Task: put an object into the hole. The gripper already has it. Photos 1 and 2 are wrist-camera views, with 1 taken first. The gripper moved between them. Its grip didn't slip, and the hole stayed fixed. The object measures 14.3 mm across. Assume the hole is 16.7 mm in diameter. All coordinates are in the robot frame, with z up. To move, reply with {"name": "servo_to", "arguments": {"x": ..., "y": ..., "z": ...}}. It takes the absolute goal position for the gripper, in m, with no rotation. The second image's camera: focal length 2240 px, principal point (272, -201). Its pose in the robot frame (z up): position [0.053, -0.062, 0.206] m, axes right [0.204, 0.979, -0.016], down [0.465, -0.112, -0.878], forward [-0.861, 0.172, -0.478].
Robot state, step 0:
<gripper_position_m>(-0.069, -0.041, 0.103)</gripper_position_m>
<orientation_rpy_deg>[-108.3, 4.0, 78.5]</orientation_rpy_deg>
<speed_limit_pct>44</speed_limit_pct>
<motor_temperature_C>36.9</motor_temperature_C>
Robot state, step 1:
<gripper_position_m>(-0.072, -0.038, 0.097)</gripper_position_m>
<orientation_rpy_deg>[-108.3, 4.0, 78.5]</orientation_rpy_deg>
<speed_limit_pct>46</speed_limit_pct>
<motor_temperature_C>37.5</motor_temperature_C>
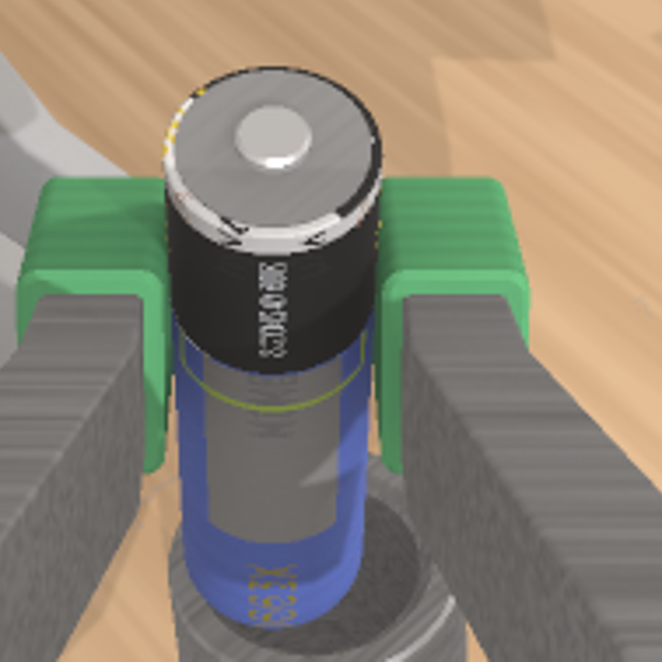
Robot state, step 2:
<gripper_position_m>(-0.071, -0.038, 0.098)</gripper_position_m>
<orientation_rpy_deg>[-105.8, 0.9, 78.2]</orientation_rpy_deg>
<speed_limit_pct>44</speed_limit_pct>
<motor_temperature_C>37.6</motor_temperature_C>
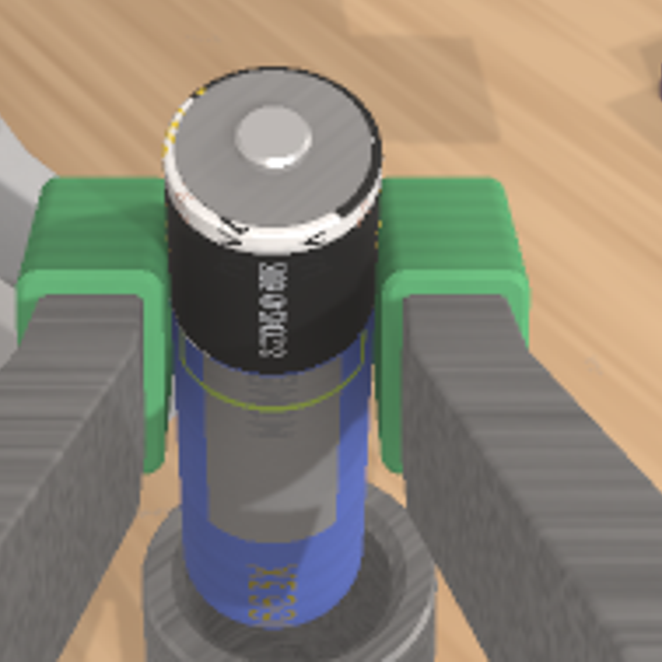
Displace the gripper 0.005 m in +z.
{"name": "servo_to", "arguments": {"x": -0.071, "y": -0.038, "z": 0.103}}
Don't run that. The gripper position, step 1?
(-0.072, -0.038, 0.097)
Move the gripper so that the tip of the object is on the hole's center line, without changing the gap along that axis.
{"name": "servo_to", "arguments": {"x": -0.071, "y": -0.037, "z": 0.098}}
